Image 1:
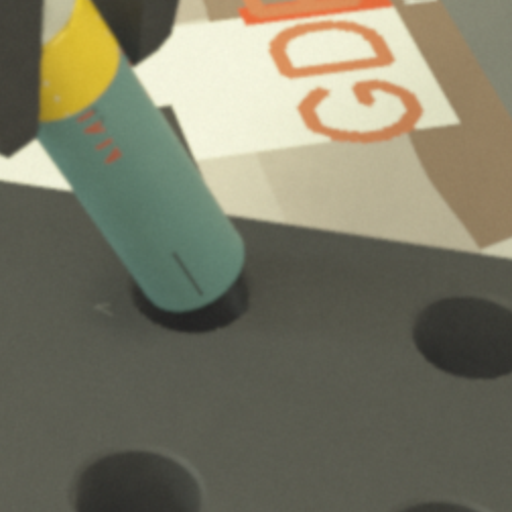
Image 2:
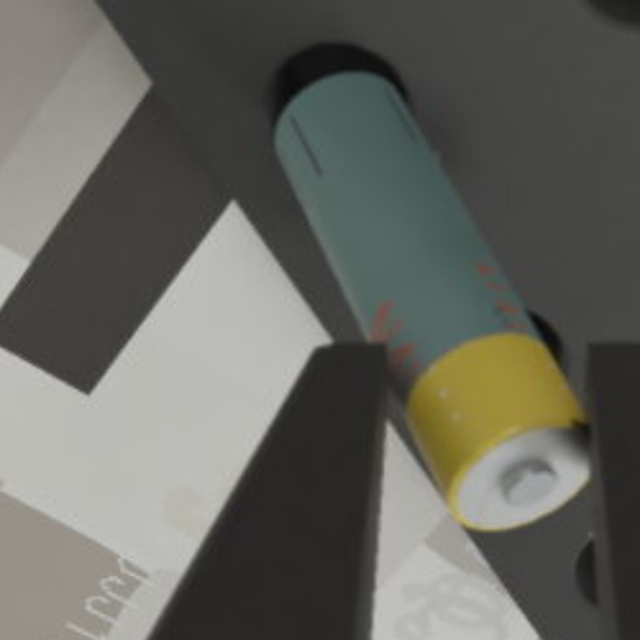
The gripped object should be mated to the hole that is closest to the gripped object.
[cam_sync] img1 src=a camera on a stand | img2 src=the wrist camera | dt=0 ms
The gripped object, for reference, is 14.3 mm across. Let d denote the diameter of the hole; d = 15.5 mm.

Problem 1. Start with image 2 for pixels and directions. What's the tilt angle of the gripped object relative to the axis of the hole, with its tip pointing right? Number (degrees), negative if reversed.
-26

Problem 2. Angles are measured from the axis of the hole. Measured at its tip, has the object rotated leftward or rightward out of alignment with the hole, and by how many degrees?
Leftward, 26°

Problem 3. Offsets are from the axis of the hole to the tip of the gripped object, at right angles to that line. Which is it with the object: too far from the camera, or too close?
Too close to the camera, 0.7 mm.

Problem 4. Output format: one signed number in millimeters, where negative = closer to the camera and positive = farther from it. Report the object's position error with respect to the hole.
-0.7

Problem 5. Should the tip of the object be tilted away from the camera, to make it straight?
Yes

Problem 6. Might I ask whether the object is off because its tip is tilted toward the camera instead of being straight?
Yes

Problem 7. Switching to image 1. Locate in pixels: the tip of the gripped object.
[194, 267]

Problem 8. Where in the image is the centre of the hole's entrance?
[191, 289]

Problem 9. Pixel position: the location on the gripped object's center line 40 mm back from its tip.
[61, 70]

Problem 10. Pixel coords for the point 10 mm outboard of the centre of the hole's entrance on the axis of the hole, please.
[195, 232]

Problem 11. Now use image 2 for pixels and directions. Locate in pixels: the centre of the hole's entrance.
[338, 112]

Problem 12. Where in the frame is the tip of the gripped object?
[338, 125]

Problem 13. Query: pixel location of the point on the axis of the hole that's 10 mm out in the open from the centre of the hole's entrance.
[330, 152]

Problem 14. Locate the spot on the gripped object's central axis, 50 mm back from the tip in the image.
[526, 478]

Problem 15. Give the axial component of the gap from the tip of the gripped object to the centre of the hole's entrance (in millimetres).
4.6 mm

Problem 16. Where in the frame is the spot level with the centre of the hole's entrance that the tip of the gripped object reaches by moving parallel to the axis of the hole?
[342, 107]

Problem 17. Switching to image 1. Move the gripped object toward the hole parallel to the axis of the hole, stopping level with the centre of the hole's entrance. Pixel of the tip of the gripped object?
[192, 292]

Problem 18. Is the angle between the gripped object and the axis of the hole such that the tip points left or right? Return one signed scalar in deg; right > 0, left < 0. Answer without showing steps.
25
